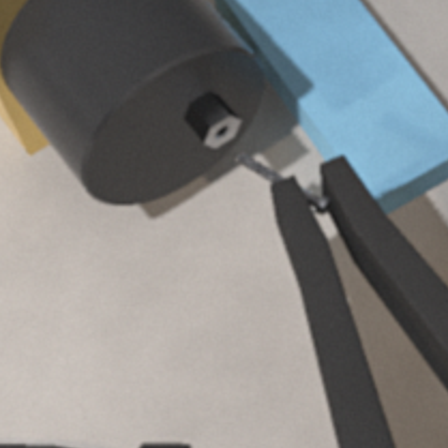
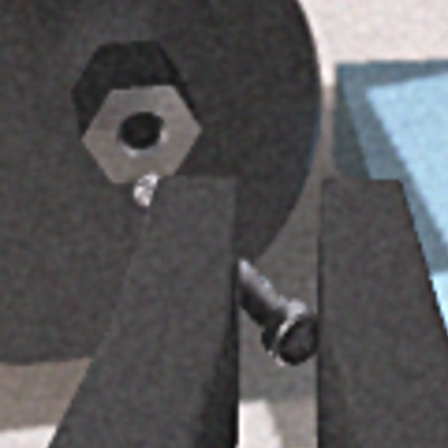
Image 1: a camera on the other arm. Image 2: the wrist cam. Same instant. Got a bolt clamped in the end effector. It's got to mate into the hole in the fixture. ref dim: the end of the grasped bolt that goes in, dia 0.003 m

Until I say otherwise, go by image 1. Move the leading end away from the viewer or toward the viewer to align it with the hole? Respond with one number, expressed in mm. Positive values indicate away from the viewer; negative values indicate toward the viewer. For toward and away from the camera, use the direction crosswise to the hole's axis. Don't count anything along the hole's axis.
-0.7

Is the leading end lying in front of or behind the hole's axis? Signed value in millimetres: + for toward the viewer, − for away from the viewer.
-0.7

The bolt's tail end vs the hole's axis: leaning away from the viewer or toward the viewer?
away

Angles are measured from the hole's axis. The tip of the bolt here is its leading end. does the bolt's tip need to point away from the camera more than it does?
yes
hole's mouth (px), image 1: (223, 132)
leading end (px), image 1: (239, 157)
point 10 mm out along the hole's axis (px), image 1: (246, 159)
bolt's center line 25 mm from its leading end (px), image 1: (324, 206)
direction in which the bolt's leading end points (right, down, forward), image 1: [-0.84, -0.49, 0.24]
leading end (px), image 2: (147, 188)
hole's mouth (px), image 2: (142, 134)
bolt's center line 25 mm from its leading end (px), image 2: (295, 336)
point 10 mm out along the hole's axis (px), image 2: (158, 190)
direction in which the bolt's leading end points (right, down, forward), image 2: [-0.51, -0.28, 0.81]
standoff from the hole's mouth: 8.0 mm
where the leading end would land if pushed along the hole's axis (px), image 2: (135, 143)
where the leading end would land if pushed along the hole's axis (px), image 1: (221, 135)
